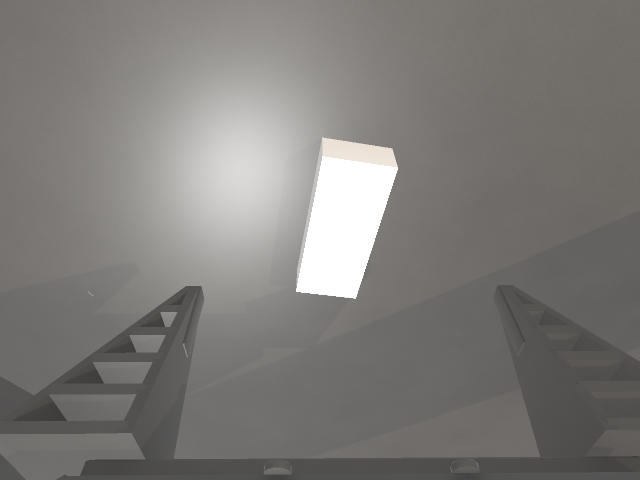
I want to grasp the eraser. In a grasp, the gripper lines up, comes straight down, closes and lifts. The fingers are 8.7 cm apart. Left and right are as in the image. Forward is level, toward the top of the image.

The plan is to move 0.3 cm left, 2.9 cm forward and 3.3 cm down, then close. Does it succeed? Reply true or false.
true
